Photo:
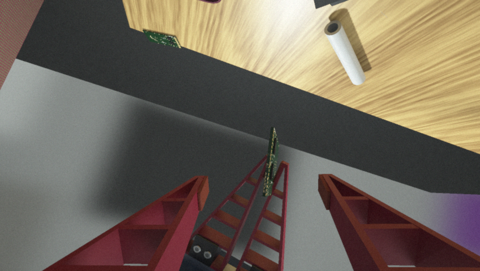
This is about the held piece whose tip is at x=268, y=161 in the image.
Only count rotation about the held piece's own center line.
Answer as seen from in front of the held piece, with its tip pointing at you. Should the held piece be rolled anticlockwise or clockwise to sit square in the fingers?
clockwise
